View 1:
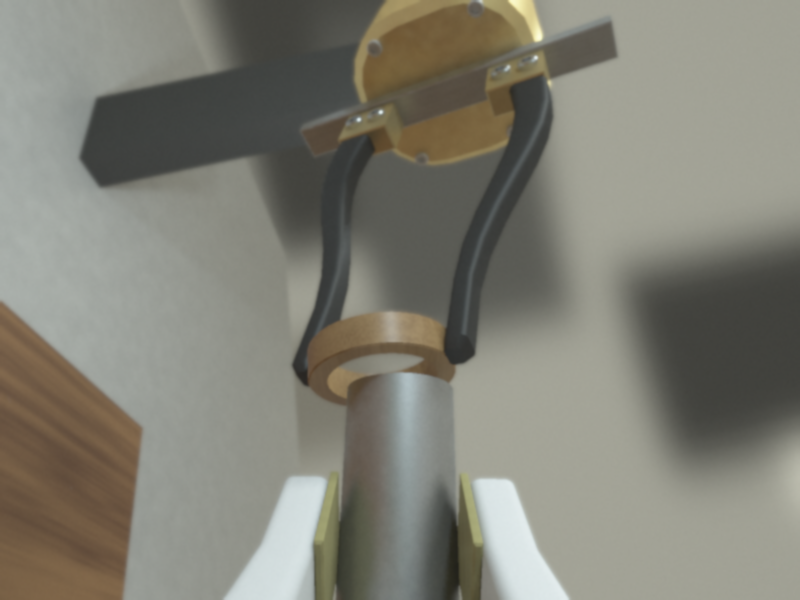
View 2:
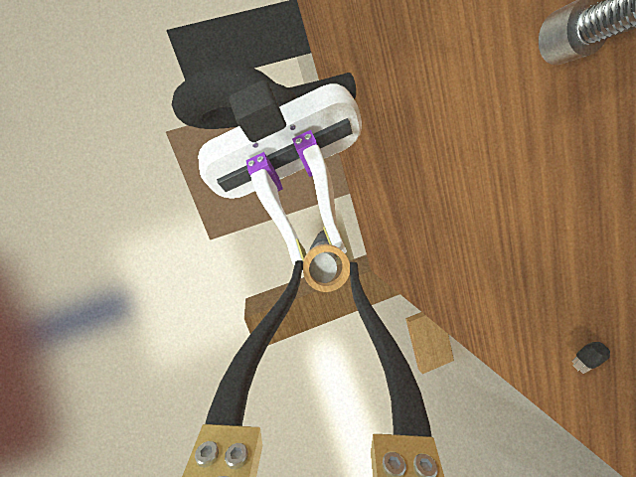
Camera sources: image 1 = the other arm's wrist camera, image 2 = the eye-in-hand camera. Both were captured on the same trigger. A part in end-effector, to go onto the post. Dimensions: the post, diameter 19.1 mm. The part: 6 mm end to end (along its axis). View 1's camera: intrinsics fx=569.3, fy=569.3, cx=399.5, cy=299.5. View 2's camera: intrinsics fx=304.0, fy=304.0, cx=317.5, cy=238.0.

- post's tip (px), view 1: (400, 390)
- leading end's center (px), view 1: (382, 379)
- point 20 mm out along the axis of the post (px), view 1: (401, 293)
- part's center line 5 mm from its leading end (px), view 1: (380, 355)
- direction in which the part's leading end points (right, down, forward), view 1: [0.10, 0.84, -0.54]
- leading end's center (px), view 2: (325, 266)
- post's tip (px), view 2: (320, 268)
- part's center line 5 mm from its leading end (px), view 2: (326, 268)
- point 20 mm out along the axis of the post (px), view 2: (319, 275)
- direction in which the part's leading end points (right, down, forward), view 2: [-0.09, -0.14, 0.99]
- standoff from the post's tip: 2.1 mm
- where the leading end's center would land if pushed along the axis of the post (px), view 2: (325, 265)
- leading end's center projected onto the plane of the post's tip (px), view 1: (382, 390)

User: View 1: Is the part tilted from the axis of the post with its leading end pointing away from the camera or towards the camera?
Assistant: towards

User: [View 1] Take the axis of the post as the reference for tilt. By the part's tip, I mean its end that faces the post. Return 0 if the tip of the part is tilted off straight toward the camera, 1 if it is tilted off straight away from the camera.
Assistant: 0

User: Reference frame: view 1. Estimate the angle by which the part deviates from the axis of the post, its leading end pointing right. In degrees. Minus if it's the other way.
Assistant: 6

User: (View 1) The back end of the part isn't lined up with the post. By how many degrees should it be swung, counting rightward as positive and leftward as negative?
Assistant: +6°

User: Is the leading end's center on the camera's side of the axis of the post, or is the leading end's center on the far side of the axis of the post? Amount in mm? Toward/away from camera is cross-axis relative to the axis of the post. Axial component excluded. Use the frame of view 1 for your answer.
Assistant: 0.1 mm to the camera's side
